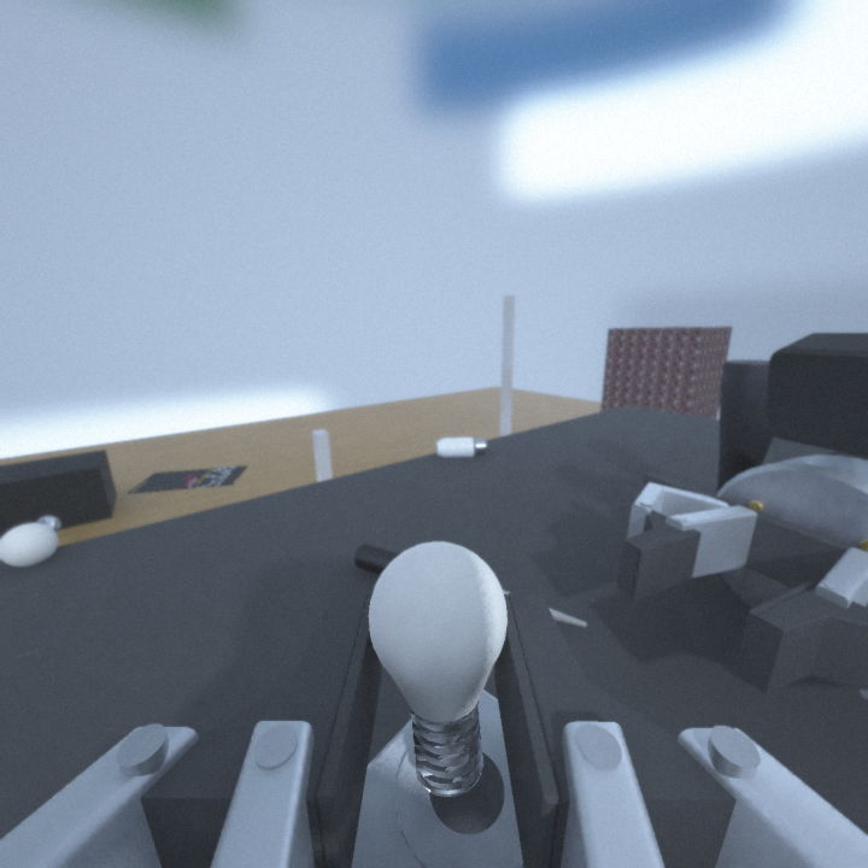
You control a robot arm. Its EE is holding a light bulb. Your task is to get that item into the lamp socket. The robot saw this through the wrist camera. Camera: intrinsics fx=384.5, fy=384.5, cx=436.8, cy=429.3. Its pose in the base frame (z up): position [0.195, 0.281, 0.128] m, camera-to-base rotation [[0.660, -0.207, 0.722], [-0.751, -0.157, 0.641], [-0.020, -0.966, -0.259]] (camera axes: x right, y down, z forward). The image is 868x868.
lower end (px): [449, 767]
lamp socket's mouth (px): [466, 786]
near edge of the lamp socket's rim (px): [467, 834]
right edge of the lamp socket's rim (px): [504, 788]
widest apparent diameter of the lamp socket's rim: 88 px
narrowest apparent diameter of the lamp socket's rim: 75 px
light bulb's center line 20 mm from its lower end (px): [440, 649]
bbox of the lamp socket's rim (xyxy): [429, 747, 504, 834]
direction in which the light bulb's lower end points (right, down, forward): [0.07, 1.00, -0.03]
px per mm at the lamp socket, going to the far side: 6.6
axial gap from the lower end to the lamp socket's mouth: 4.4 mm
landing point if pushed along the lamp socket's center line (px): [449, 786]
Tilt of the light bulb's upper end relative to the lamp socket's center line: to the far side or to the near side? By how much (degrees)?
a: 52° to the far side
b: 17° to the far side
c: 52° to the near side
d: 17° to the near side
b
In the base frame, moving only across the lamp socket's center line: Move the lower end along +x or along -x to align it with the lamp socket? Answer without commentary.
+x
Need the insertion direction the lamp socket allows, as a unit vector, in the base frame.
[0.00, 0.00, -1.00]
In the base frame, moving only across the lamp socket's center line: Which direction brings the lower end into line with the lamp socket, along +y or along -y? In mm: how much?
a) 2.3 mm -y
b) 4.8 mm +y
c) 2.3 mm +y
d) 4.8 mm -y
a
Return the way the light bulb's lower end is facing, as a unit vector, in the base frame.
[-0.18, -0.23, -0.96]
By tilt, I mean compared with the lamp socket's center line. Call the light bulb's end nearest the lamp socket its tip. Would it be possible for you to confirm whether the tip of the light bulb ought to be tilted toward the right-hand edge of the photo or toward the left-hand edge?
It ought to be tilted toward the left-hand edge.
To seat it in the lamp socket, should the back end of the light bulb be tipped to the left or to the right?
right
